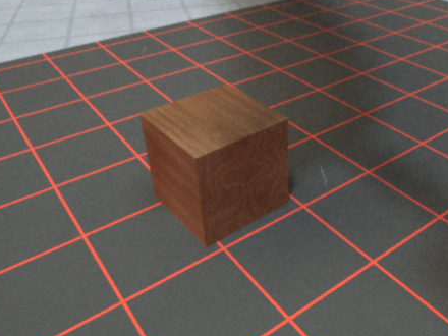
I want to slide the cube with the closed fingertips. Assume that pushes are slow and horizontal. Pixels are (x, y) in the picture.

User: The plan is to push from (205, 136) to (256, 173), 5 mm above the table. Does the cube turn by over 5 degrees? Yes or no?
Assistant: Yes
